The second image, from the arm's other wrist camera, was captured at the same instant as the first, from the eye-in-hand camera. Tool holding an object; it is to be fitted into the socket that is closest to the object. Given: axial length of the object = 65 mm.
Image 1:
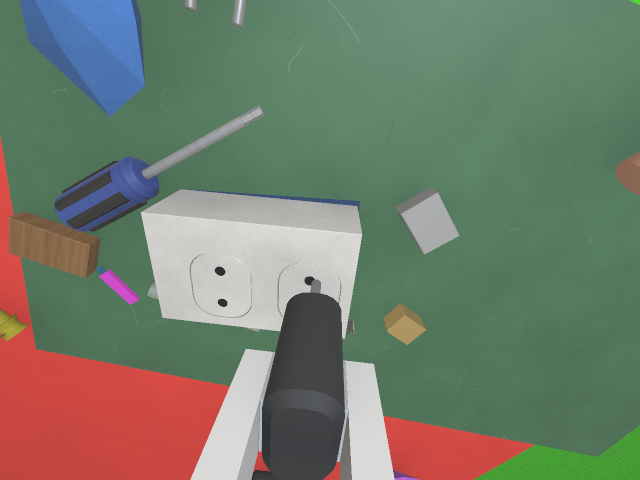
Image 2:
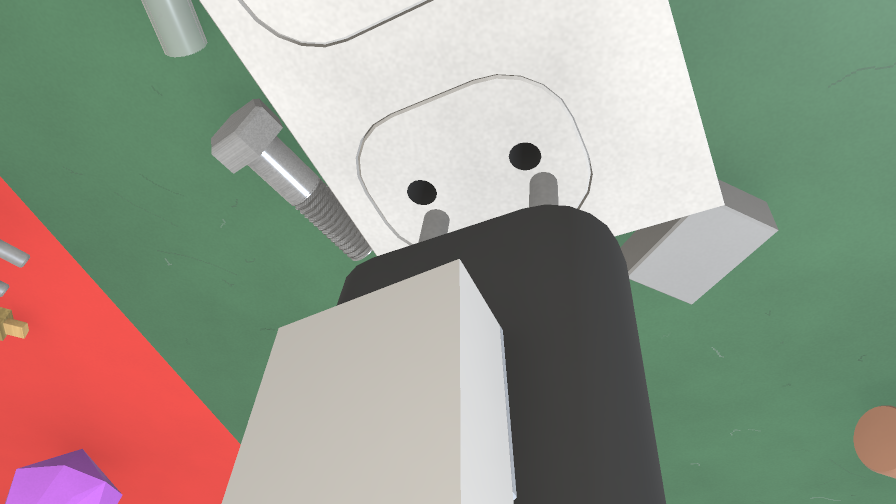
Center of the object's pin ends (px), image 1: (314, 299)
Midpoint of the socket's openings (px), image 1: (308, 297)
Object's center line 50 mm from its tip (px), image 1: (304, 397)
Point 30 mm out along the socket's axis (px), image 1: (301, 344)
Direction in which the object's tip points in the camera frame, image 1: [0.07, -0.43, 0.90]
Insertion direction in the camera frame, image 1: [0.08, -0.44, 0.90]
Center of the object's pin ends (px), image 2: (488, 200)
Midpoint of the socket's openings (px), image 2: (471, 175)
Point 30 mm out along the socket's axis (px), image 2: (449, 299)
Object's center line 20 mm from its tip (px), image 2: (480, 283)
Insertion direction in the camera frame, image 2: [0.12, -0.63, 0.76]
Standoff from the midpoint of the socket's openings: 0.40 cm
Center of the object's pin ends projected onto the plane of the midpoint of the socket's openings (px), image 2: (490, 187)
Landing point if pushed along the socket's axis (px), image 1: (315, 294)
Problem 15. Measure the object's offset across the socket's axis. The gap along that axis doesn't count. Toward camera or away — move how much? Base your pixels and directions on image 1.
2.0 mm away from the camera.
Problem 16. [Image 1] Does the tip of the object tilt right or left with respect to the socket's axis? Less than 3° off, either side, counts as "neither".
neither
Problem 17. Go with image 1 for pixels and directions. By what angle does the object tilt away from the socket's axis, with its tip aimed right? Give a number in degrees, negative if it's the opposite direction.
-1
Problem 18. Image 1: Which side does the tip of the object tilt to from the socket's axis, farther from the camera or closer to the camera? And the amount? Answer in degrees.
Farther, 1°
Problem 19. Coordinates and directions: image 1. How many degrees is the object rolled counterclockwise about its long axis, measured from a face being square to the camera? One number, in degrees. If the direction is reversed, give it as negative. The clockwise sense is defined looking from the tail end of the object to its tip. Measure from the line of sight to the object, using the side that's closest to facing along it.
0
